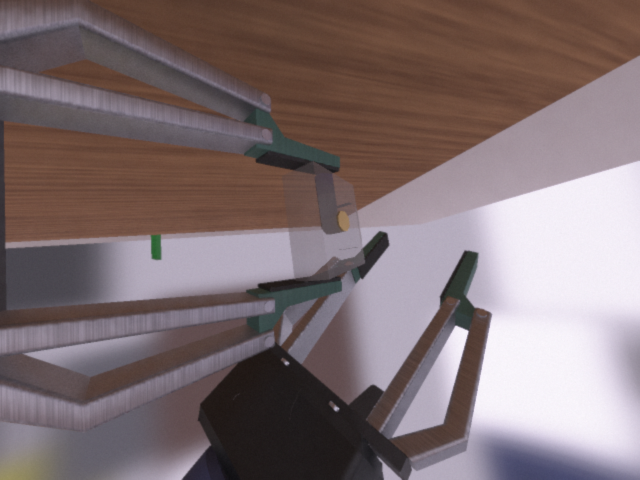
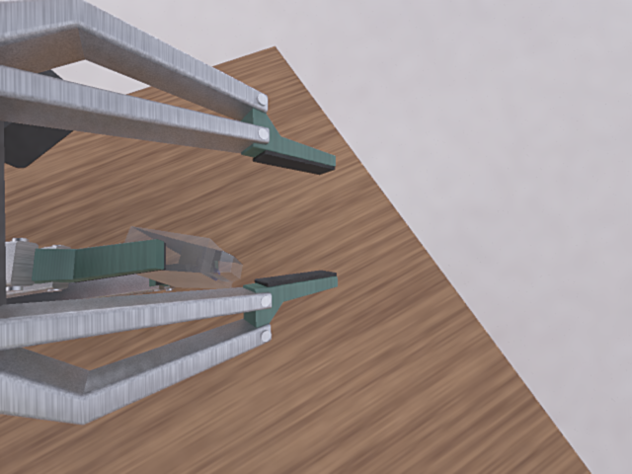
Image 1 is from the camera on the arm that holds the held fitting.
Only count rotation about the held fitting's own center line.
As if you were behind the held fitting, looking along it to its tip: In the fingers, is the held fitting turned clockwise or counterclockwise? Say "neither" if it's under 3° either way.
Counterclockwise
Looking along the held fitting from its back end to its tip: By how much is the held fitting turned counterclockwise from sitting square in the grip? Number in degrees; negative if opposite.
9
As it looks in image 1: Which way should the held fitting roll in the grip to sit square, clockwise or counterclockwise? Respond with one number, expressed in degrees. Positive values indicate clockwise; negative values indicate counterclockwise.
9
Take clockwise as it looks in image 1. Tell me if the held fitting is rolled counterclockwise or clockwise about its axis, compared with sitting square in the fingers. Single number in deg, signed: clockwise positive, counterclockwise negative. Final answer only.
-9
